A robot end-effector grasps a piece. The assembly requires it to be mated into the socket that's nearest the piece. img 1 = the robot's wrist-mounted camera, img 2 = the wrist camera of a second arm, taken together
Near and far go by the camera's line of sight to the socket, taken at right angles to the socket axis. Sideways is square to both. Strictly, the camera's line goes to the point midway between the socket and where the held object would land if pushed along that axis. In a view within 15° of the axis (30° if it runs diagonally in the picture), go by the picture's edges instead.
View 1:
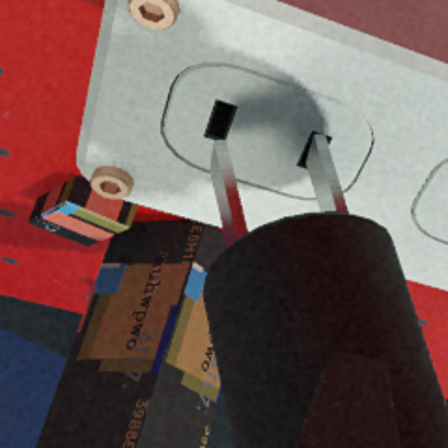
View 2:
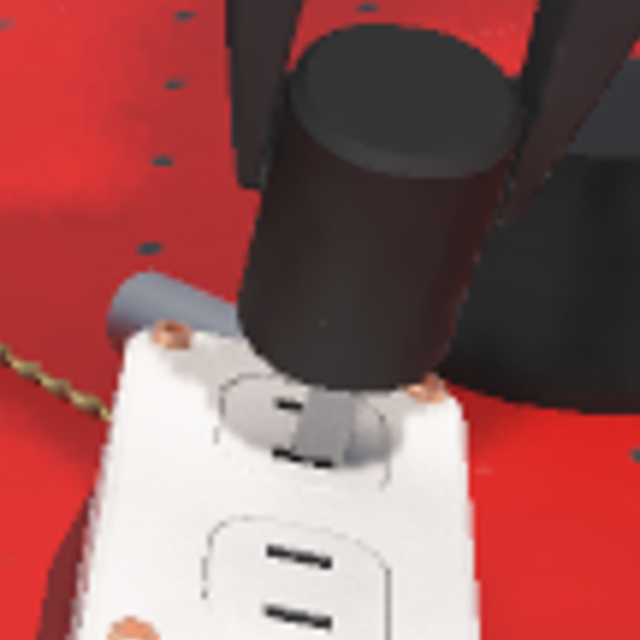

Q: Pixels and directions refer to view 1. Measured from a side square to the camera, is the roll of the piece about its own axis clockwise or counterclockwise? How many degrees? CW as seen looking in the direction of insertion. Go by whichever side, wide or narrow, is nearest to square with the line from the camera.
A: Clockwise, 16°
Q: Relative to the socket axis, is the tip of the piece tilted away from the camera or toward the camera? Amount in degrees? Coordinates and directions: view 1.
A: Toward, 4°
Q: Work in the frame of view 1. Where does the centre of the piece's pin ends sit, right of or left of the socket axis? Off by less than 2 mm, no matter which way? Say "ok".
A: ok
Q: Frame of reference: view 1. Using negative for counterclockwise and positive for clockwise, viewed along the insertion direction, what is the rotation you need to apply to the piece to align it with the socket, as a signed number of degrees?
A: +7°
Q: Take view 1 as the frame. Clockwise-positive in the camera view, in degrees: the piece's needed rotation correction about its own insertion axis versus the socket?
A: 7°
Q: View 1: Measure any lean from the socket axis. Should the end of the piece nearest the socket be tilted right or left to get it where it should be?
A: right
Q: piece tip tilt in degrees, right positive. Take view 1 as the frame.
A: -23
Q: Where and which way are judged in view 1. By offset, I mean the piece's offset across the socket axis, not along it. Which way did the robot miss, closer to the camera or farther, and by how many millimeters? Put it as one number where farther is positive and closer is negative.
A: -0.7 mm
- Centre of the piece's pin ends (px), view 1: (267, 149)
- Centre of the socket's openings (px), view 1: (268, 137)
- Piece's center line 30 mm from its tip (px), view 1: (321, 352)
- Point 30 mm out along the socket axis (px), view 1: (219, 323)
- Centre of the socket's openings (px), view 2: (303, 433)
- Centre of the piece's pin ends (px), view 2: (314, 414)
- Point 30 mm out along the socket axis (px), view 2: (359, 218)
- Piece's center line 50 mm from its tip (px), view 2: (395, 139)
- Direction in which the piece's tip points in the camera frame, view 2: [-0.12, 0.64, 0.76]
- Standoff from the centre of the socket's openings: 2.9 mm
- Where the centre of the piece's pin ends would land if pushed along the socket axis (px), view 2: (309, 435)
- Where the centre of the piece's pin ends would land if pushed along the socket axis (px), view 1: (271, 134)
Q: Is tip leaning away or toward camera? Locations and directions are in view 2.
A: away
